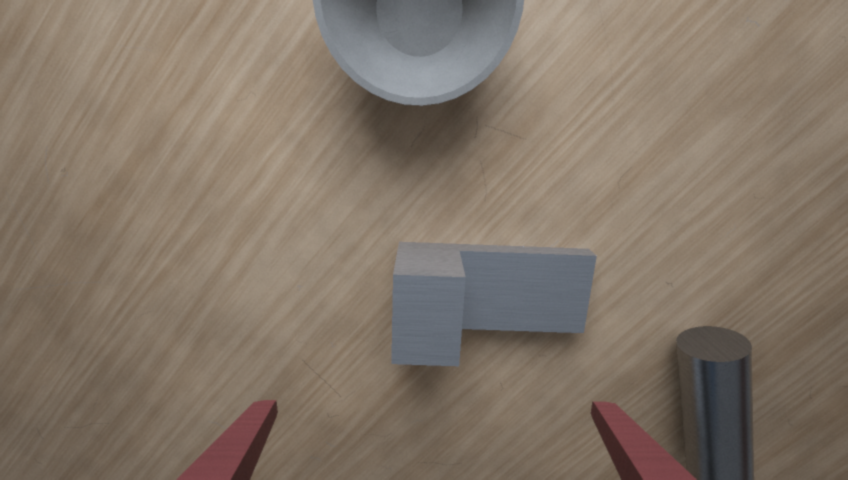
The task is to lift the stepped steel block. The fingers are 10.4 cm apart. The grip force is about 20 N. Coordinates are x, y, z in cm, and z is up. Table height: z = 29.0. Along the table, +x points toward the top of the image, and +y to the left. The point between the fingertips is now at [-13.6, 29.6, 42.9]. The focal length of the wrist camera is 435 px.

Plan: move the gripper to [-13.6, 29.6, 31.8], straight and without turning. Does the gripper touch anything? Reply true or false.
false

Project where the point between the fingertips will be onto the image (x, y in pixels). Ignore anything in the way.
[430, 277]

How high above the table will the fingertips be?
2.8 cm
